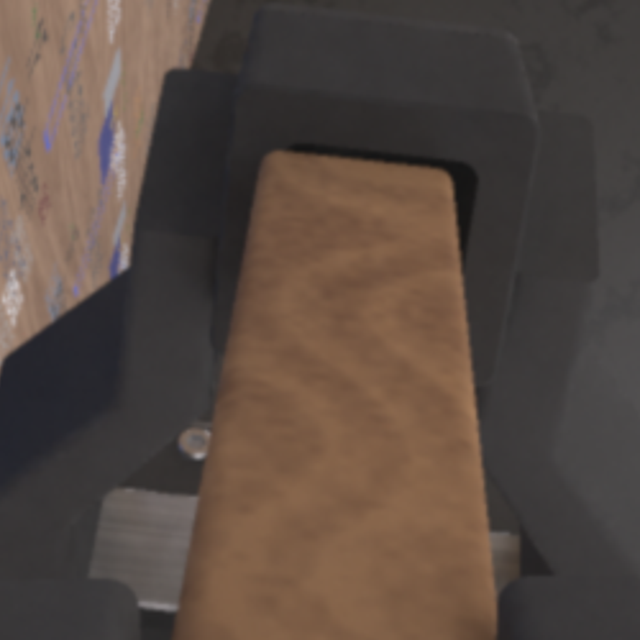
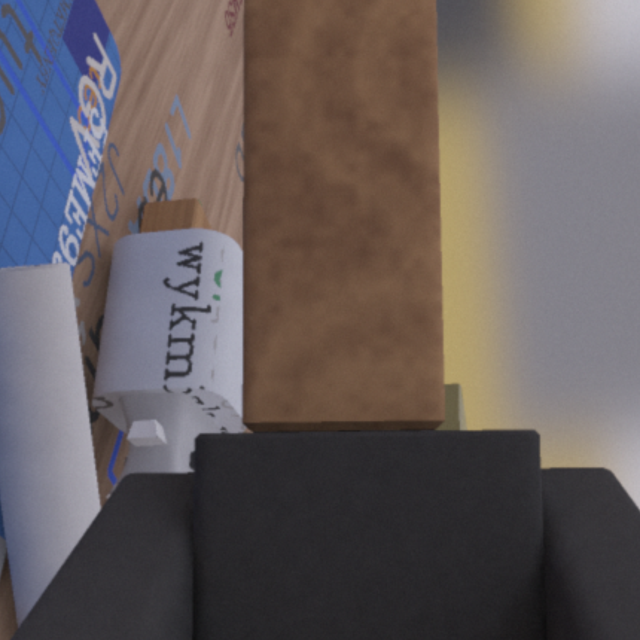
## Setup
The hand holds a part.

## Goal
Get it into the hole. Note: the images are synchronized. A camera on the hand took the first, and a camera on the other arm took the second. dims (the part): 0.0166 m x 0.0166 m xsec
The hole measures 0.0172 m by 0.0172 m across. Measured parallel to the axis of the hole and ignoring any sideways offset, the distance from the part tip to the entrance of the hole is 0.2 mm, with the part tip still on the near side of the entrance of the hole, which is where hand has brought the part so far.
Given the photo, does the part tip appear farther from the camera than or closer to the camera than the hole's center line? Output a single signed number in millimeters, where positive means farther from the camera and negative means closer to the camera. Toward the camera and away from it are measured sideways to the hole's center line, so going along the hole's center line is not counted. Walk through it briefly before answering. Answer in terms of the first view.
The first view: tip at (347, 245), hole at (369, 242)
The second view: tip at (345, 431), hole at (367, 433)
Let g be the gap along the axis, d the offset away from the first view's camera, and s the offset to the right in the first view
s ≈ -2.0 mm
In the first view it looks 0.2 mm out along the axis: 0.4 g + 0.92 d + 0.02 s = 0.2
In the second view it looks 0.2 mm out along the axis: 1.0 g + 0.01 d = 0.2
Solving: g = 0.2 mm, d = 0.2 mm
Answer: 0.2
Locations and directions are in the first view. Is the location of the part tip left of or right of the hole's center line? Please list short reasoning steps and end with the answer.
Tip at (347, 245), hole at (369, 242)
Gap along the axis ≈ 0.2 mm
Pushed straight in, it lands at (347, 244)
Its miss has a component of 22.2 px left
Scale that way ≈ 11.33 px/mm
Offset = 22.2 / 11.33 = 2.0 mm
Answer: left
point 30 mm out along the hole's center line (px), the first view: (366, 409)
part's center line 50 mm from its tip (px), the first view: (331, 574)
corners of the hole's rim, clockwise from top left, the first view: (283, 140), (481, 163), (451, 340), (263, 318)
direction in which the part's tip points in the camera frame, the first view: [0.06, -0.44, 0.90]
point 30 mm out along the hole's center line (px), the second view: (363, 107)
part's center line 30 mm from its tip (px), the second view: (342, 105)
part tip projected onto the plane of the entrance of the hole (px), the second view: (345, 433)
